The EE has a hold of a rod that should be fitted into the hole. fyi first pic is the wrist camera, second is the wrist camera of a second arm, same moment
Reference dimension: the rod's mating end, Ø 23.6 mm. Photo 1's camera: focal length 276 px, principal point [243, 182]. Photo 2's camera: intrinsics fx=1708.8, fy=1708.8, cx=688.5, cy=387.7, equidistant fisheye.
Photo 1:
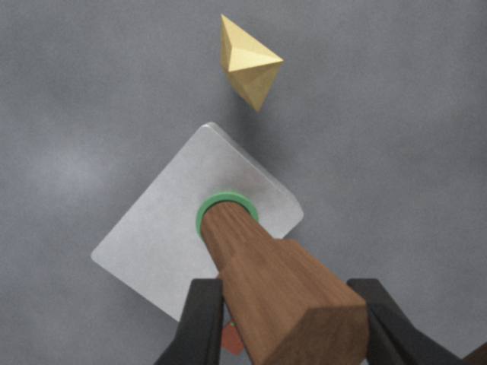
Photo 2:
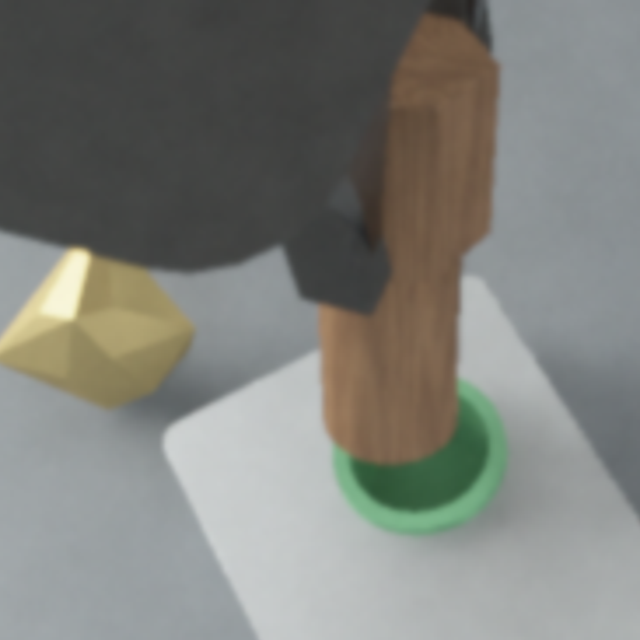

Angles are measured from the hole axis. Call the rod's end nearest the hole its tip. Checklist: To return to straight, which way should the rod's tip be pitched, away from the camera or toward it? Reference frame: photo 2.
The tip should be pitched 17° away from the camera.
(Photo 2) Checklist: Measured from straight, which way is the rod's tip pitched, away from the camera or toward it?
The tip is pitched 17° toward the camera.
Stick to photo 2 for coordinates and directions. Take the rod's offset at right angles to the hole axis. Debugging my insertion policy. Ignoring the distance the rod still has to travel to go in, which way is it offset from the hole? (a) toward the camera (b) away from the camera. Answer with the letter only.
b
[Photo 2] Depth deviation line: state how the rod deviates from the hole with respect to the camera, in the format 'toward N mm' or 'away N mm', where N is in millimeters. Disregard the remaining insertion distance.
away 1.9 mm
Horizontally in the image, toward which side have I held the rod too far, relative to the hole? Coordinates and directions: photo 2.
The left.
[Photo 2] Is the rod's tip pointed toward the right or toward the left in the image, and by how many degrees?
Toward the left, 13°
